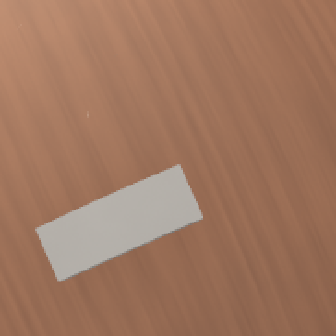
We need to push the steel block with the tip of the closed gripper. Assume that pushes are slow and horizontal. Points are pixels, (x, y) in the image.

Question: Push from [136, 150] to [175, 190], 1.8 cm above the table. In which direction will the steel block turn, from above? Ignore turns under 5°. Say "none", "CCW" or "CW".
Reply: CW
